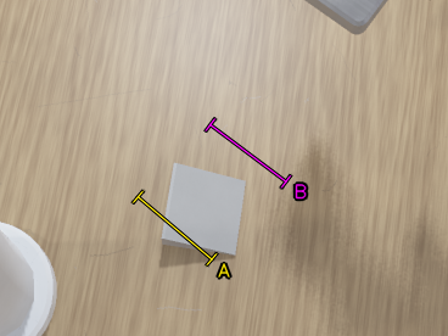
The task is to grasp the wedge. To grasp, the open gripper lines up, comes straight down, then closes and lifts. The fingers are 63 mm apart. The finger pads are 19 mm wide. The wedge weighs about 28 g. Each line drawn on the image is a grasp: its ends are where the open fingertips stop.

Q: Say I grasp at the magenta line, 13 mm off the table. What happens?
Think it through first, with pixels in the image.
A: Open fingertips: (210, 124) and (286, 181)
Way in: clear.
Between the pads: nothing. They close 16 mm to the side of it.
Answer: The fingers miss it, and close on air.
